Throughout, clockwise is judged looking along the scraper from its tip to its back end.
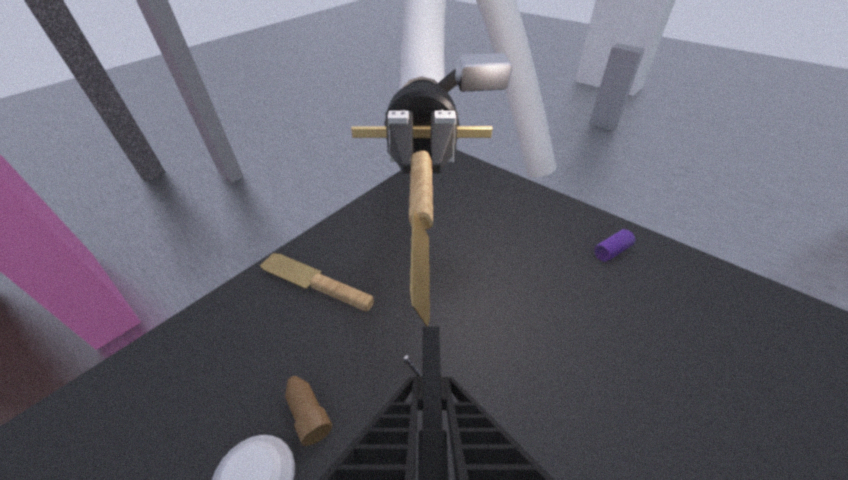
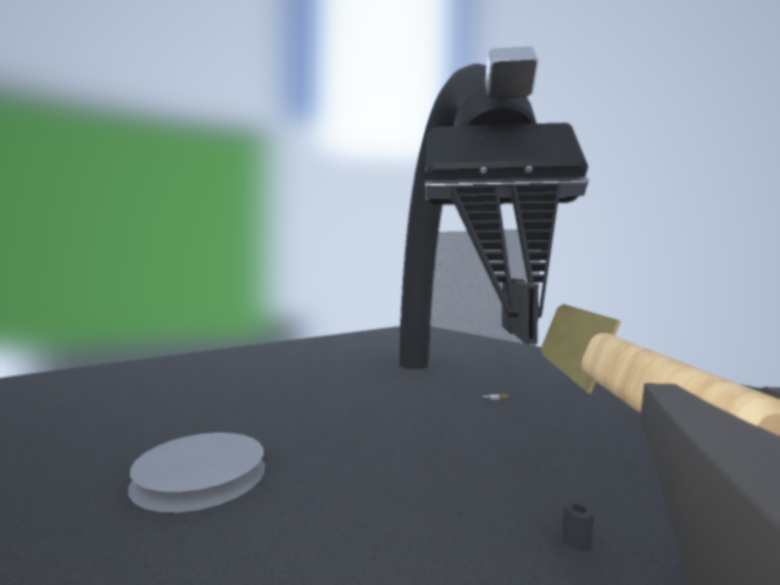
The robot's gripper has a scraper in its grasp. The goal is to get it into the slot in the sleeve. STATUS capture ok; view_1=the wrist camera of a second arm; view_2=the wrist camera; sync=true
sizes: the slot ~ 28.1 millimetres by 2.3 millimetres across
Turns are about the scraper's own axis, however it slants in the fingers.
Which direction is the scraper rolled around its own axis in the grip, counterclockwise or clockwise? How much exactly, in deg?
counterclockwise, 20 deg
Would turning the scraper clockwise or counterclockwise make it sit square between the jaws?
clockwise
